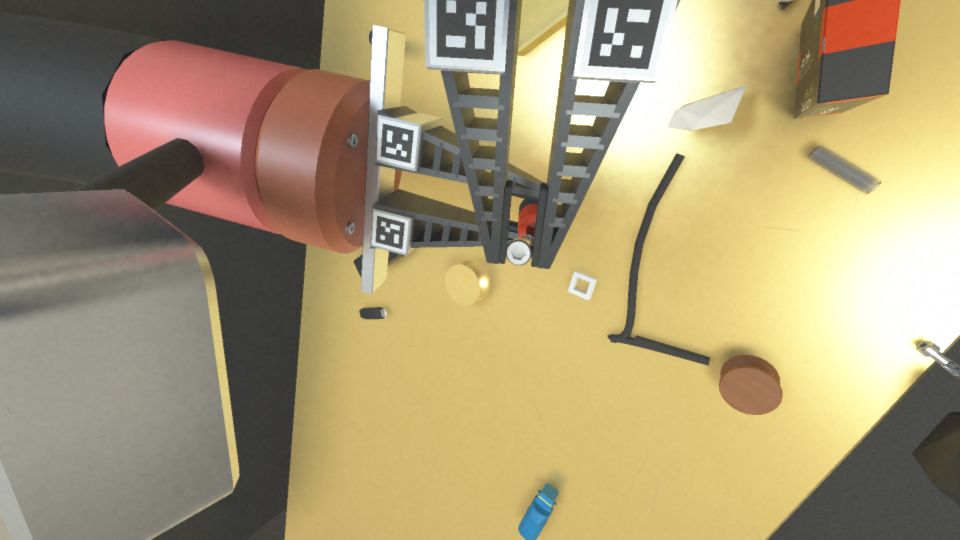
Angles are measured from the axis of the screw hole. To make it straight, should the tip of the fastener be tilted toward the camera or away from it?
The tip should be tilted 14° toward the camera.

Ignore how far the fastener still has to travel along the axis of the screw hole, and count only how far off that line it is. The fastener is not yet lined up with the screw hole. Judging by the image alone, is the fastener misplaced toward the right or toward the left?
Toward the left

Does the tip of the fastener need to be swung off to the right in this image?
No.

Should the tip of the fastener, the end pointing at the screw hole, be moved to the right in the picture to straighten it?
No
